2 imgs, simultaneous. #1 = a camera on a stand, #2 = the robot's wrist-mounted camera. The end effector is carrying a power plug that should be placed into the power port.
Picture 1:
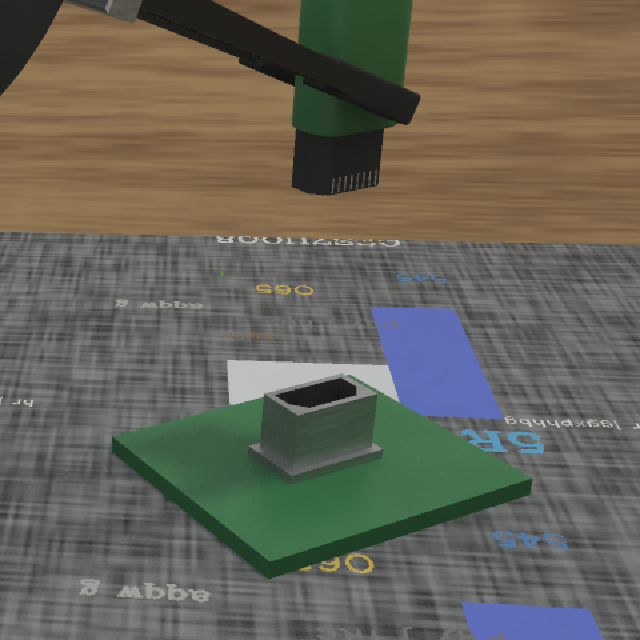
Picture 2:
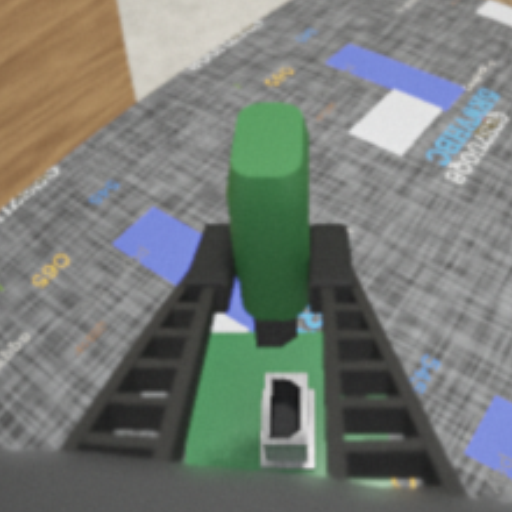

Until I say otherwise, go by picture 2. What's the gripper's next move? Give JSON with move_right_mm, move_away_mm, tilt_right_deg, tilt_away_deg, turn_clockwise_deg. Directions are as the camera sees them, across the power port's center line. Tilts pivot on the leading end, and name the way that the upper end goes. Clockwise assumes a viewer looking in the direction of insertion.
{"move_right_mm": 0.0, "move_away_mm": 0.1, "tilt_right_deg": 0, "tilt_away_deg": 0, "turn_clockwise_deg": 0}
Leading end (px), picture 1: (339, 185)
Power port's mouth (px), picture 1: (320, 393)
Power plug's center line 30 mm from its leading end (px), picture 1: (351, 55)
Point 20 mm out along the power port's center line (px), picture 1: (327, 319)
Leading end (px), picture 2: (278, 311)
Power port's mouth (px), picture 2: (286, 408)
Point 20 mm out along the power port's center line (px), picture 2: (283, 378)
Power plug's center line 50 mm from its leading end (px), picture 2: (268, 151)
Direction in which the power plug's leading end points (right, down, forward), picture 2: [-0.05, 0.63, 0.77]
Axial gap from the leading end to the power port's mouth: 53.7 mm
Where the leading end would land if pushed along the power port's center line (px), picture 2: (286, 408)
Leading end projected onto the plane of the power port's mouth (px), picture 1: (320, 393)
